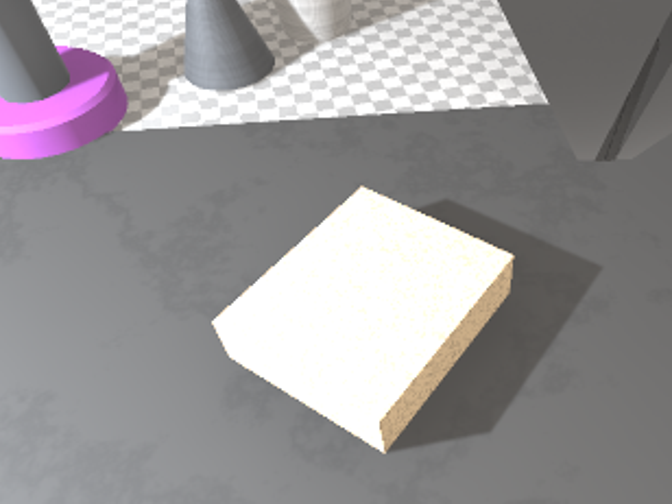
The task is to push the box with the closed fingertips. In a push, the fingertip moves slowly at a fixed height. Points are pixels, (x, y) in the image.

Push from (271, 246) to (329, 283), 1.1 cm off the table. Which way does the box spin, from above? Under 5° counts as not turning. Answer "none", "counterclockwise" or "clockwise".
none
